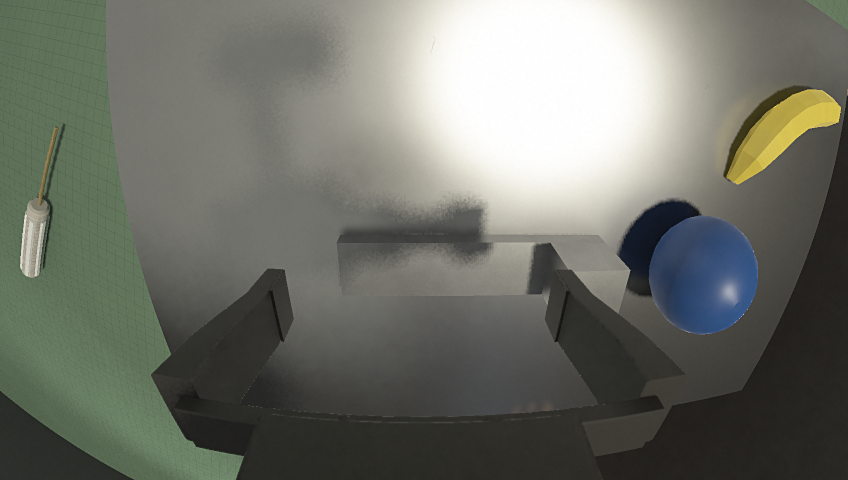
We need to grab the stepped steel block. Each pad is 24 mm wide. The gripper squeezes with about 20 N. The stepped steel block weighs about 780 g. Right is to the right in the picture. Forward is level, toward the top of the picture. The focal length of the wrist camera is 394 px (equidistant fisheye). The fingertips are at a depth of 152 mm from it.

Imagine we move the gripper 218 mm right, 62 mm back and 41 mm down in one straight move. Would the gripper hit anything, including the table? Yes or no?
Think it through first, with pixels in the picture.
Path of the gripper's tip: [419, 297] to [726, 325]
Height above the table: 76 mm to 35 mm
After 91 mm, a finger hits the ball at [691, 301].
Answer: Yes

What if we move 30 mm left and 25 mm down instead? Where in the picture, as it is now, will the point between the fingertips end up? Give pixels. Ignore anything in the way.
[351, 266]

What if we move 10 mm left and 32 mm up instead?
[387, 351]
